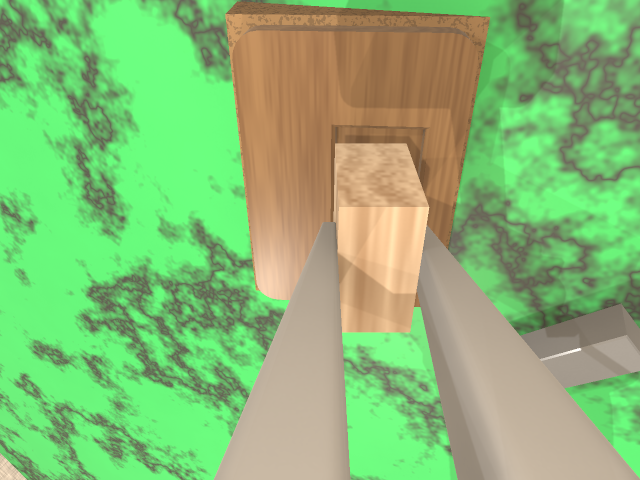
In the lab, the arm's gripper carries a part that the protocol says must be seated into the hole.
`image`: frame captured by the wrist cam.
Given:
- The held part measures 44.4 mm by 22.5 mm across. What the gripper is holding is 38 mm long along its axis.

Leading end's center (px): [366, 204]
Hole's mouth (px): [375, 197]
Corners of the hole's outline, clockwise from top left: [335, 128], [425, 131], [410, 255], [333, 252]
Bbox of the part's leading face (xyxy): [332, 143, 406, 256]
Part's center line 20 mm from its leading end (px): [372, 238]
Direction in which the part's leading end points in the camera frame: [0.00, -0.57, 0.82]
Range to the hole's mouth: 17.6 cm
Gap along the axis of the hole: 11.7 mm
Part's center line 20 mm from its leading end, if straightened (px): [366, 237]
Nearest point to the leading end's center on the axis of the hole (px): [375, 214]
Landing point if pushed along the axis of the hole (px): [367, 187]

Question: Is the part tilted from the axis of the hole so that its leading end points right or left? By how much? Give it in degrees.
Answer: 5.1° left

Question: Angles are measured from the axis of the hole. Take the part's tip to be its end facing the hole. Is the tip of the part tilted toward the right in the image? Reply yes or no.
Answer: no

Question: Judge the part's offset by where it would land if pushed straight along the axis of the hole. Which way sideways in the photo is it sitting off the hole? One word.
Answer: left

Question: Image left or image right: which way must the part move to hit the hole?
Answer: Image right

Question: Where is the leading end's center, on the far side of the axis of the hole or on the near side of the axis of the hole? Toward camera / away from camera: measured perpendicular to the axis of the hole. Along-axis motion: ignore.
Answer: Near side

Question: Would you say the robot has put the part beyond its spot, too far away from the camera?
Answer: No

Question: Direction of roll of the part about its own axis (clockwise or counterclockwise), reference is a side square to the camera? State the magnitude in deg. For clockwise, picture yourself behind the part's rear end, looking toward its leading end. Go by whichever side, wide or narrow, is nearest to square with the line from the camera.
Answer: 10.6° clockwise

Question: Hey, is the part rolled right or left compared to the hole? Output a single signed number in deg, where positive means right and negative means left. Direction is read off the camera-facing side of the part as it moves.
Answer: 0.4
